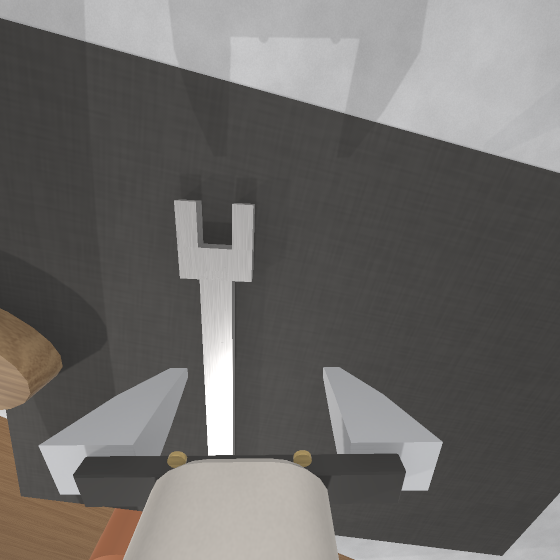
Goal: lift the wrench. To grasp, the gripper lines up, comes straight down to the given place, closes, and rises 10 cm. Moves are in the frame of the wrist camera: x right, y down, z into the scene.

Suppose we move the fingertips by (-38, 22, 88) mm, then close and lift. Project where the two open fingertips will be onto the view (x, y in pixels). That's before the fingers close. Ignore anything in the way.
(180, 359) and (258, 359)

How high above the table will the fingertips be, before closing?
7 mm

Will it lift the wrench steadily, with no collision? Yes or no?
Yes

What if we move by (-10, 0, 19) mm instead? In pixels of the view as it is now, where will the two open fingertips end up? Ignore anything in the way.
(182, 359) and (299, 358)

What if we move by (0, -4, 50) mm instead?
(214, 338) and (310, 338)
